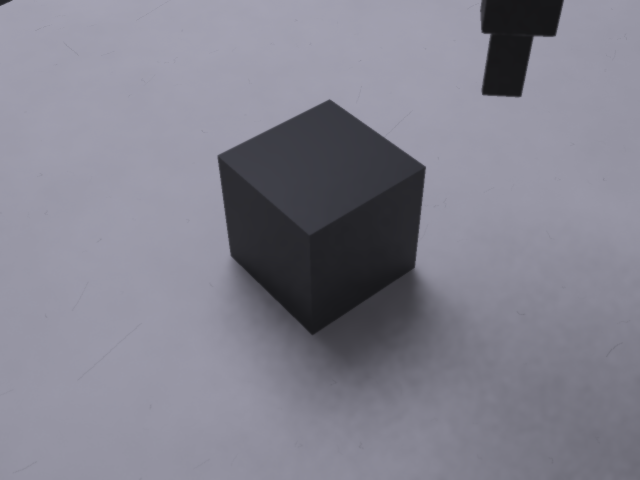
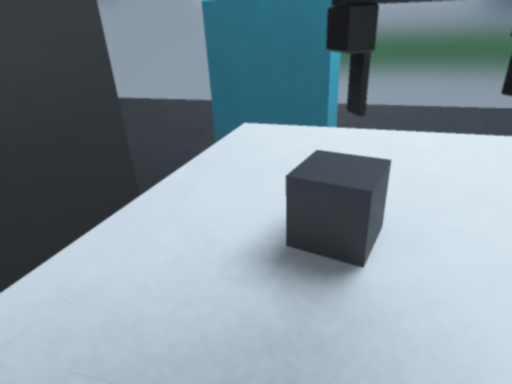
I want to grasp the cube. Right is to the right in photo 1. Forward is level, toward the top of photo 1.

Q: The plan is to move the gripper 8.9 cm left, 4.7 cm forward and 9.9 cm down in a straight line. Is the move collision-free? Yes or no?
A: No
